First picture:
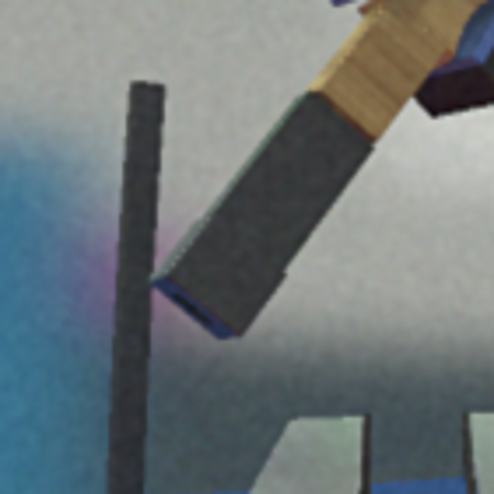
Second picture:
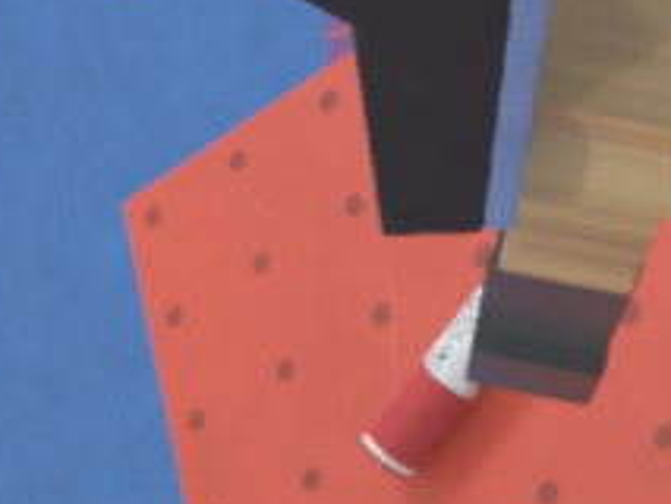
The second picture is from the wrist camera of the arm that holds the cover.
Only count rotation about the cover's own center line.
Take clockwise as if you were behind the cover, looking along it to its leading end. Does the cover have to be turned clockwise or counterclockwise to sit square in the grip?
Counterclockwise
